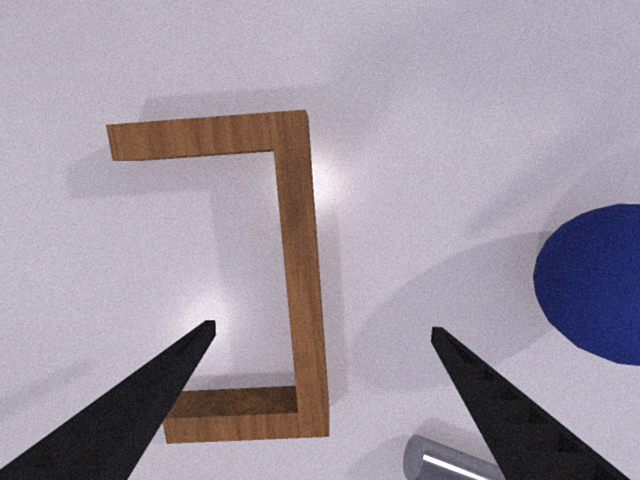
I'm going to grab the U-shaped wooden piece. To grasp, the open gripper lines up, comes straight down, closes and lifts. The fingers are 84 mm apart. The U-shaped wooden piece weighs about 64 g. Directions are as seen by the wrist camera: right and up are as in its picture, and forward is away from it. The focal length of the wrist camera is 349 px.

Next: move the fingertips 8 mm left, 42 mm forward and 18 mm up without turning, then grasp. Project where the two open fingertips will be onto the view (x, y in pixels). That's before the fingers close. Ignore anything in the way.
(225, 272) and (389, 276)

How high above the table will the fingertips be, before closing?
9 mm

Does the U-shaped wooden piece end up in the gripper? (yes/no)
yes
